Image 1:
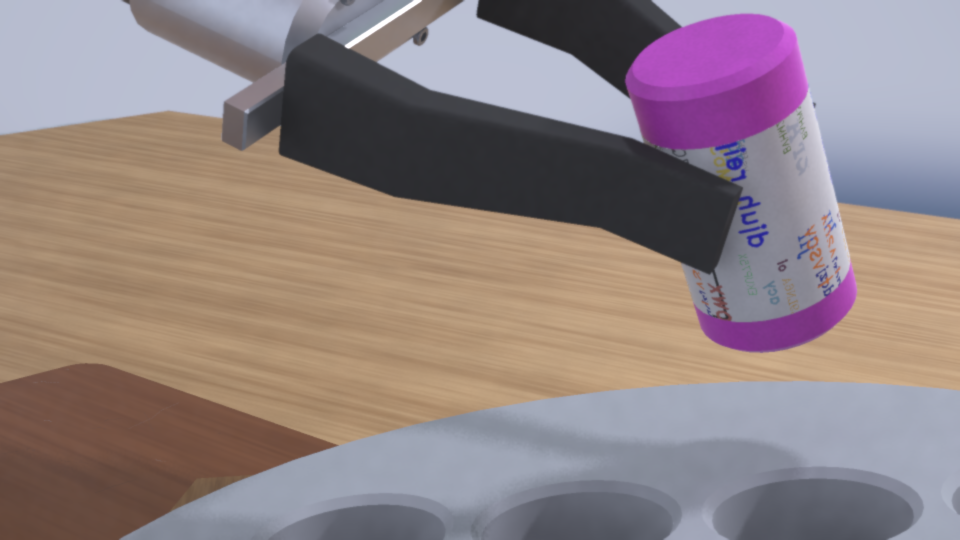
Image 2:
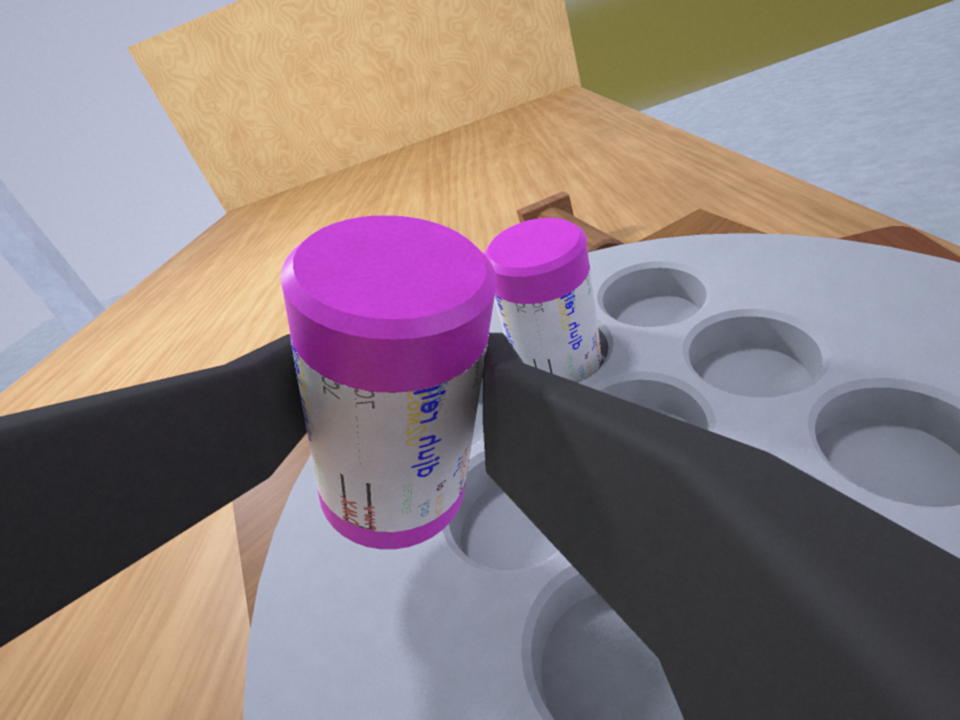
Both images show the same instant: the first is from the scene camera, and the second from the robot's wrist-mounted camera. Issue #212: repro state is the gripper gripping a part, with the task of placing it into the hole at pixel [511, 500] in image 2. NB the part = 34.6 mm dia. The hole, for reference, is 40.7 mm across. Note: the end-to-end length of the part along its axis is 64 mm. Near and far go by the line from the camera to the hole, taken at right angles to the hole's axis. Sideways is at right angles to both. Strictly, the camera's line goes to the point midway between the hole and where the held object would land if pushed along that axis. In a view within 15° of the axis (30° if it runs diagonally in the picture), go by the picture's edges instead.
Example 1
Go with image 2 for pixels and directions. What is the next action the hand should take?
Tilt the part's rear end 18 degrees left and 9 degrees farther from the camera, pivoting on its leading end. Shift the part 26.6 mm right and 4.4 mm farther from the camera. Then push it straight in.
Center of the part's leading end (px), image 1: (778, 310)
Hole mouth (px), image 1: (810, 506)
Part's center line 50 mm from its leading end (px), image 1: (723, 110)
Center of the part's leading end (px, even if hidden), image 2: (393, 486)
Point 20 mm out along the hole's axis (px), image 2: (496, 460)
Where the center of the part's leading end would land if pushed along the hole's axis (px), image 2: (436, 556)
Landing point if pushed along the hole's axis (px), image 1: (789, 460)
